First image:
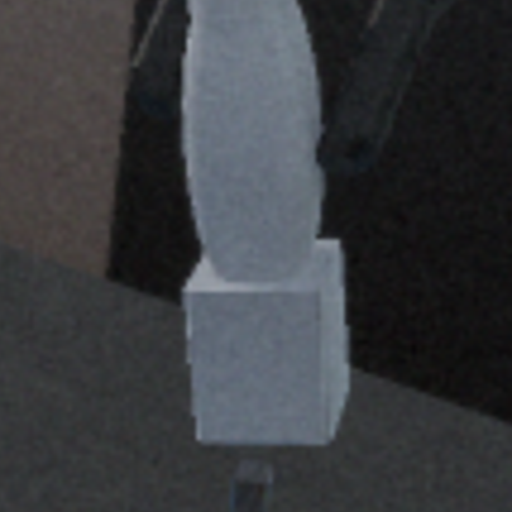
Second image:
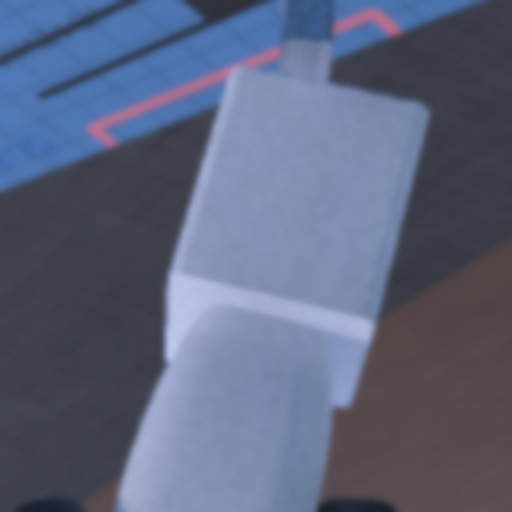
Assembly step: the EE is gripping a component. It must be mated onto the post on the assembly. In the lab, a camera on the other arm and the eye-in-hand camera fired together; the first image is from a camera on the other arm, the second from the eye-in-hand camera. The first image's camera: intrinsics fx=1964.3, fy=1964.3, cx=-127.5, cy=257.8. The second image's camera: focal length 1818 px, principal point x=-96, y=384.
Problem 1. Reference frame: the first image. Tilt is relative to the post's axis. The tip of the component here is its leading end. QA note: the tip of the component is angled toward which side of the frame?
Right

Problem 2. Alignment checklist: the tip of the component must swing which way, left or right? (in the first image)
left

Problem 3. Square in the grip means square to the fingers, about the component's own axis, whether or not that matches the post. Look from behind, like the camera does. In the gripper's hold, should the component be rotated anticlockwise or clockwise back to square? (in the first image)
It should be rotated clockwise by 7 degrees.

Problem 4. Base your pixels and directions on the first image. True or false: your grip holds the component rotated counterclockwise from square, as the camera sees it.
True

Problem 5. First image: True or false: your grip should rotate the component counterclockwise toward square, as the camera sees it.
False

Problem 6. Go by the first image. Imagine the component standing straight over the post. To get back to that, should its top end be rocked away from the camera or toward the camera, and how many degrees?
Away from the camera, 3 degrees.

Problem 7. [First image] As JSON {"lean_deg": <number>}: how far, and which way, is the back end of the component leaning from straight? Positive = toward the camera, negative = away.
{"lean_deg": 3}

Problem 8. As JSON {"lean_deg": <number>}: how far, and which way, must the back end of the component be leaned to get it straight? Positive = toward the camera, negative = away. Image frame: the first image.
{"lean_deg": -3}

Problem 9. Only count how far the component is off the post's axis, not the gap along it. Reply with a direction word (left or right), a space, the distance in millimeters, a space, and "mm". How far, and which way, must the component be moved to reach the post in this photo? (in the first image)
left 1.4 mm

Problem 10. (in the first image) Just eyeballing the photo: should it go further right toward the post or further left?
It should go further left.

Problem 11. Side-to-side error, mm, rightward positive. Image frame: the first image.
1.4 mm
